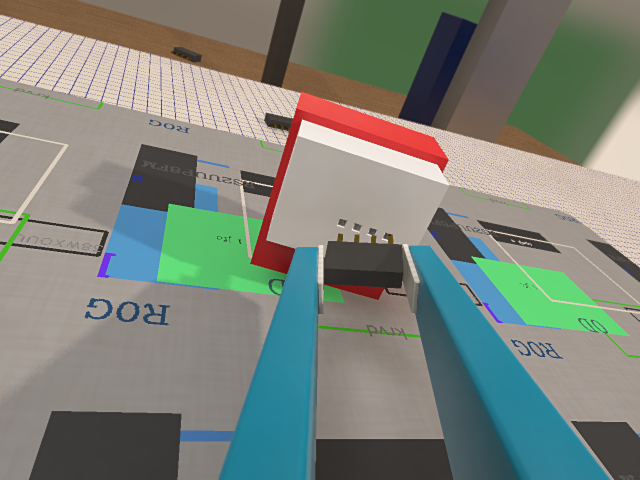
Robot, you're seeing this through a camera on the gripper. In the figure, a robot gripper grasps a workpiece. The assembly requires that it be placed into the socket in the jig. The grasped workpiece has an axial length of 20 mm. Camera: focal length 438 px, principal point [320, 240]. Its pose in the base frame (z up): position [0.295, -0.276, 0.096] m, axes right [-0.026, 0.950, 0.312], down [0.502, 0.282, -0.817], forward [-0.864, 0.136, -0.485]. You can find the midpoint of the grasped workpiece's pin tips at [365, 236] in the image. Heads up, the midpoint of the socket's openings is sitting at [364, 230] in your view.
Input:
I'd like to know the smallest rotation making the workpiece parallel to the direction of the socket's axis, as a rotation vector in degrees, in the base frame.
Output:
[0, -6, 4]
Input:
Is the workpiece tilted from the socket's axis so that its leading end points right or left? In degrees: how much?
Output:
right, 6°
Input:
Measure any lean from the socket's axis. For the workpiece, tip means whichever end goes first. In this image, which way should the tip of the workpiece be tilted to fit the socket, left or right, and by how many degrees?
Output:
Left, 6 degrees
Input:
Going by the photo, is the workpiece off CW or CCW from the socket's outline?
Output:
It's off 20° CCW.
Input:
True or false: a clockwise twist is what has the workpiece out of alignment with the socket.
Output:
False
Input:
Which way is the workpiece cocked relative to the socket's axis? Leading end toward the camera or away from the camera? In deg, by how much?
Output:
toward, 3°
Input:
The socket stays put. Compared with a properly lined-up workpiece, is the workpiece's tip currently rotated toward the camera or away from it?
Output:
The tip is rotated 3° toward the camera.
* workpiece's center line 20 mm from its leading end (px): [362, 278]
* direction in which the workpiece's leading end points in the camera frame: [0.13, -0.56, 0.82]
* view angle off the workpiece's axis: 34°
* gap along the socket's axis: 4 mm
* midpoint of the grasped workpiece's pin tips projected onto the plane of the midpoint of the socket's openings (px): [364, 230]
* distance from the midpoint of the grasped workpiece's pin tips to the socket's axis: 0 mm
